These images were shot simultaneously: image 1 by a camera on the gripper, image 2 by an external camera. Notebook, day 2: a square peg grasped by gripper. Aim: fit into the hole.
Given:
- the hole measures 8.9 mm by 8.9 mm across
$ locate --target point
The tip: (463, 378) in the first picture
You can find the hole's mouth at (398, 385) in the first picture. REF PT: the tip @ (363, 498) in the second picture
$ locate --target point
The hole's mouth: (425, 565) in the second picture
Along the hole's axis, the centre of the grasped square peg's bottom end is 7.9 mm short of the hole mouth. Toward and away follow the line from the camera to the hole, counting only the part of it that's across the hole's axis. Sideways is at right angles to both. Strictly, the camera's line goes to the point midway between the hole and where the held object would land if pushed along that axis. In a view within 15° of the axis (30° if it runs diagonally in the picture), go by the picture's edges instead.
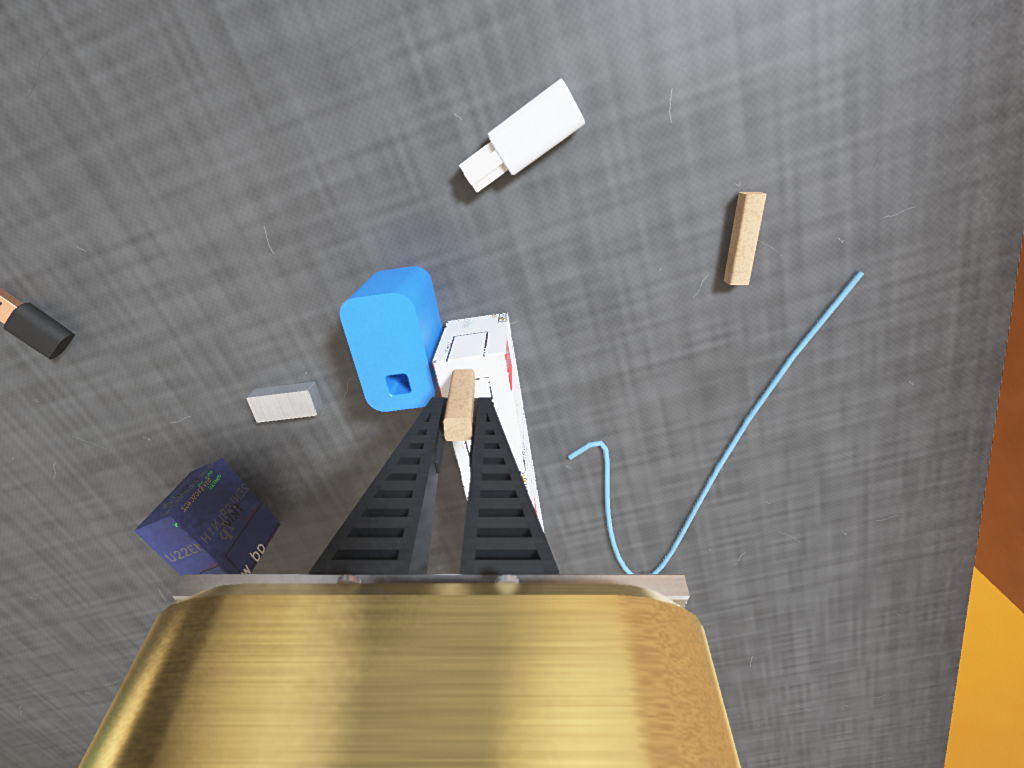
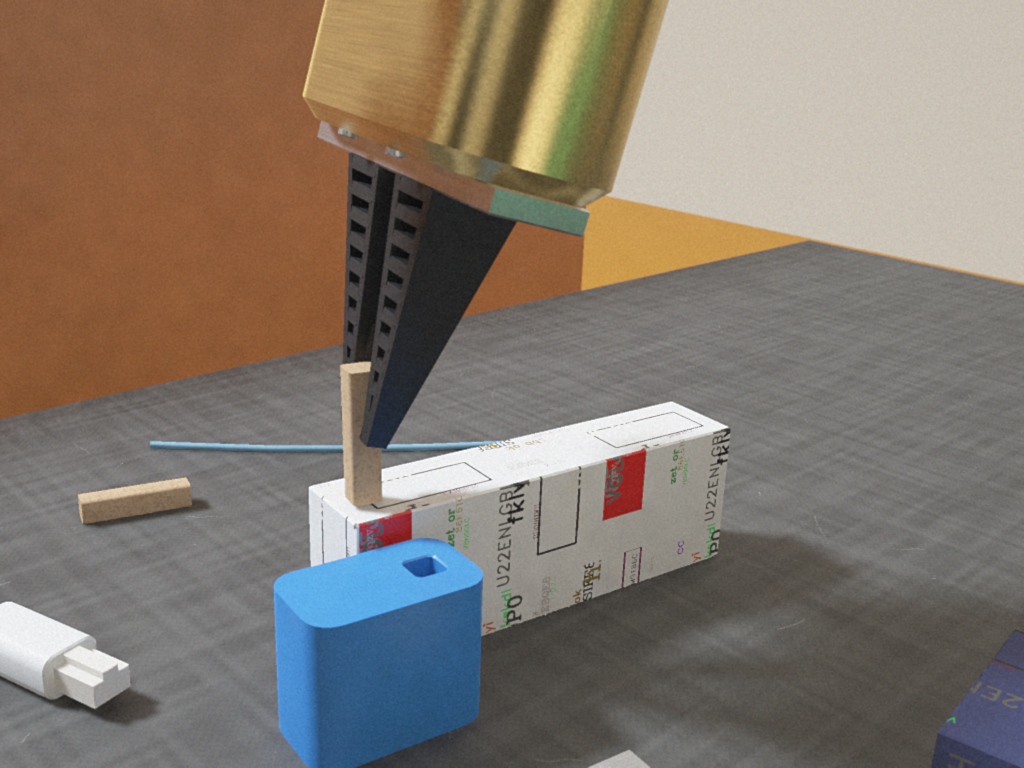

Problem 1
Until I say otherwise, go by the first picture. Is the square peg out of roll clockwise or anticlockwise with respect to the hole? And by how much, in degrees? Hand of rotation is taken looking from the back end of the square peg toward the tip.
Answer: 7.9 degrees clockwise
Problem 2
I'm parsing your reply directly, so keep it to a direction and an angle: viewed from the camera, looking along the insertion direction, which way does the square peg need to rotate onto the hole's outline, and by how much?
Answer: counterclockwise 7.9°
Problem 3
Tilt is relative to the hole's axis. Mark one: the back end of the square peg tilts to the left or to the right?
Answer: right
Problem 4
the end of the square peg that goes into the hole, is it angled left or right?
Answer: left
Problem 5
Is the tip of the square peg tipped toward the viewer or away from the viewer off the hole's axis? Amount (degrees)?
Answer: 1.1 degrees away
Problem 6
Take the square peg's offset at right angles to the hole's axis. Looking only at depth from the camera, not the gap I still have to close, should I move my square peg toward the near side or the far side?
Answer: Toward the far side.
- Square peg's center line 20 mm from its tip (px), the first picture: (460, 404)
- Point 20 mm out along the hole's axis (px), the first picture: (386, 409)
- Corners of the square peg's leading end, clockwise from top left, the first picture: (451, 368), (474, 368), (475, 388), (453, 389)
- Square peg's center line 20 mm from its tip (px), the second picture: (361, 427)
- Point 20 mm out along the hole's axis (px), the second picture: (426, 493)
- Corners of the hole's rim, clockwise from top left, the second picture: (401, 562), (431, 554), (449, 568), (418, 577)
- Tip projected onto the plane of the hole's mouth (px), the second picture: (363, 524)
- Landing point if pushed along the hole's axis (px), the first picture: (465, 370)
